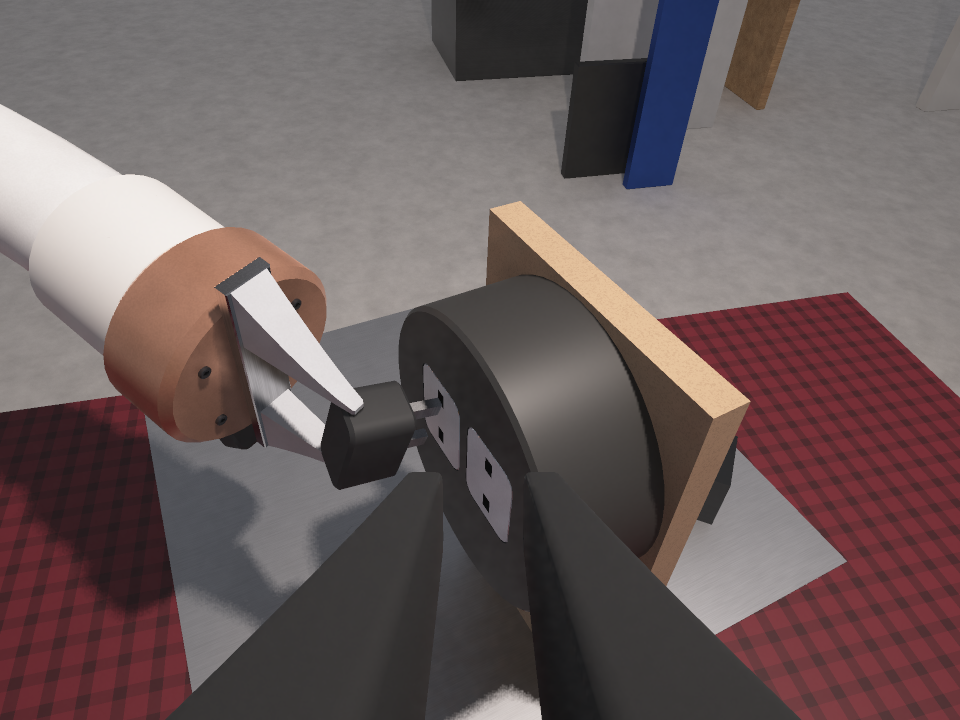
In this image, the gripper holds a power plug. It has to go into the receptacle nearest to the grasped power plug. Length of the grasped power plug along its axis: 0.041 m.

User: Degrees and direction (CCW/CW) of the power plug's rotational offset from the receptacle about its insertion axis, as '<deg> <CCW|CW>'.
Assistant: 12.8 CW

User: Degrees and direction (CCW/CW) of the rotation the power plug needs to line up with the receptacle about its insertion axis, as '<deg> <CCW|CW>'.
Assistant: 12.8 CCW

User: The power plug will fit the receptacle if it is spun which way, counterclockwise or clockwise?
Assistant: counterclockwise

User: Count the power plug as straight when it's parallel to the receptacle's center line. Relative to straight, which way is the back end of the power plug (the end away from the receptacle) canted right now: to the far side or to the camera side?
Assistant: Camera side

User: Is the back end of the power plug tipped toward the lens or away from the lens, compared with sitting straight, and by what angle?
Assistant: Toward the lens, 8.4°

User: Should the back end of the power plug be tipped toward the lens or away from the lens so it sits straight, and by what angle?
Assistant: Away from the lens, 8.4°

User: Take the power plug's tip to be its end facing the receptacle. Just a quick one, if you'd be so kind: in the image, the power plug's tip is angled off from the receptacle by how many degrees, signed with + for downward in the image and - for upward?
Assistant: +8.0°
